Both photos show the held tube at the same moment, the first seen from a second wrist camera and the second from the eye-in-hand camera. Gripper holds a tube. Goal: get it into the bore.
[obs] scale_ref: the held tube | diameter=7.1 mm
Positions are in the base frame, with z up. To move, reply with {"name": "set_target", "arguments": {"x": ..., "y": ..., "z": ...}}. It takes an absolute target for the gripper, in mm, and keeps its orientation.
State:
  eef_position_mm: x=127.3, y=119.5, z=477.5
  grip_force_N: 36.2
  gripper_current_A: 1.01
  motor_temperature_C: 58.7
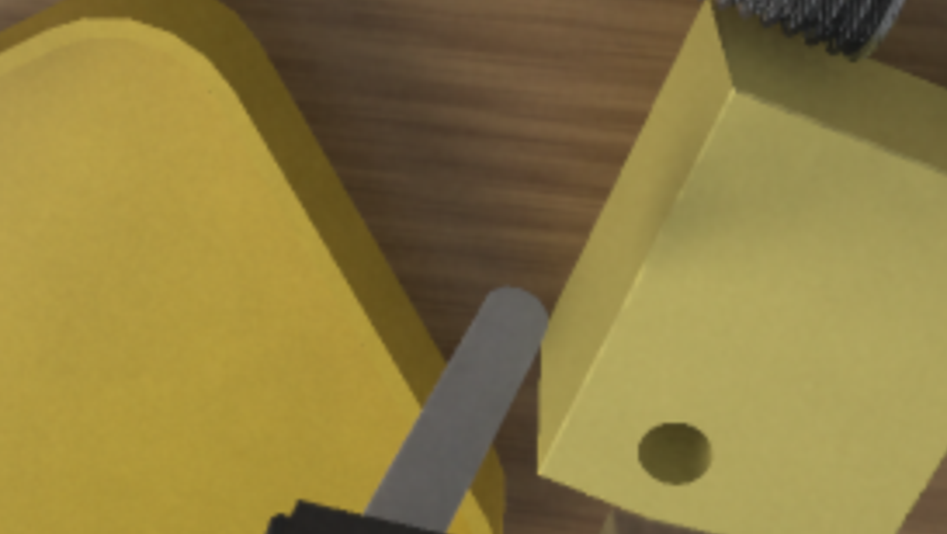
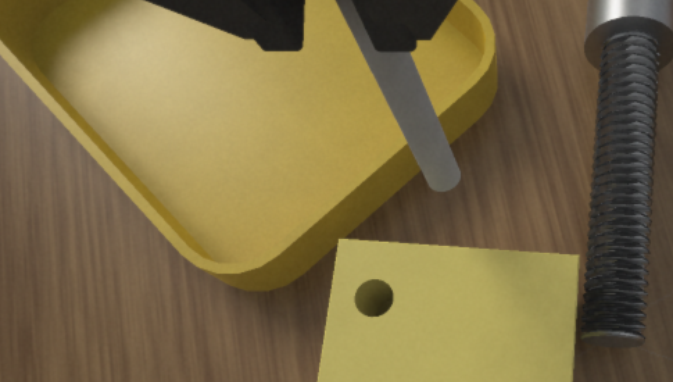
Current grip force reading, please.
36.2 N
